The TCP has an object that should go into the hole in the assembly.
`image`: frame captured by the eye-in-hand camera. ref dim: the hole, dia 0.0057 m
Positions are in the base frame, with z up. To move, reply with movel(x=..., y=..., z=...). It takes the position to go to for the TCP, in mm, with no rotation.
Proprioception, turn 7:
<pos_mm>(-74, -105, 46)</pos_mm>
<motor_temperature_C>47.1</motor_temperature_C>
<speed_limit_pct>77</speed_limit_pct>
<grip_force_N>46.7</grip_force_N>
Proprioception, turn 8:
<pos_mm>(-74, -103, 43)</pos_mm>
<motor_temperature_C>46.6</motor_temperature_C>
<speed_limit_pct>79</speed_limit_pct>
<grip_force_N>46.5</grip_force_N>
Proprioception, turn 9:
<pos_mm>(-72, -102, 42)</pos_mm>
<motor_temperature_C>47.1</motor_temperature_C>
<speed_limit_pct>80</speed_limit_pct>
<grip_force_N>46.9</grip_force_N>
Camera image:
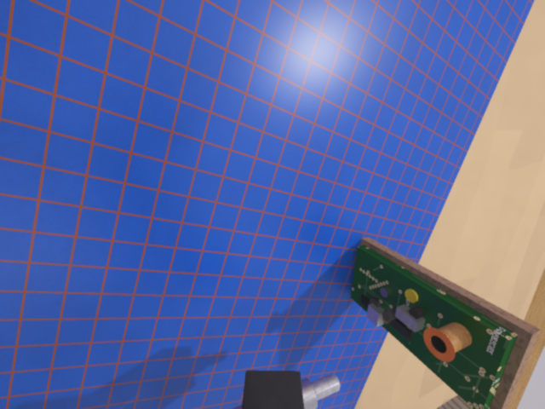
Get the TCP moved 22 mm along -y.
movel(x=-72, y=-124, z=42)
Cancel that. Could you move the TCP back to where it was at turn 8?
movel(x=-74, y=-103, z=43)
